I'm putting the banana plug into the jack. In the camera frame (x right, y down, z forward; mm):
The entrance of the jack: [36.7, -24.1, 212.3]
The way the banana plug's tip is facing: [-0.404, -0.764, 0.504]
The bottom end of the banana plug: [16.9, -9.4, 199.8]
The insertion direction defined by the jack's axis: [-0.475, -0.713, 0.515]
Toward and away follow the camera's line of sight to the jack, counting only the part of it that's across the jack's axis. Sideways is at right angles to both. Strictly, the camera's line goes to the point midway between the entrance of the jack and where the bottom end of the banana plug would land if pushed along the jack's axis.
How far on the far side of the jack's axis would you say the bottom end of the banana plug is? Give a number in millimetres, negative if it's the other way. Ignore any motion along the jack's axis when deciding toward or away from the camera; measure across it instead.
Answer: -14.2

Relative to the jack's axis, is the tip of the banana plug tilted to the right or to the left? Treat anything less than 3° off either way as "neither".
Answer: right

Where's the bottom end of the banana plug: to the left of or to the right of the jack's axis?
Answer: left
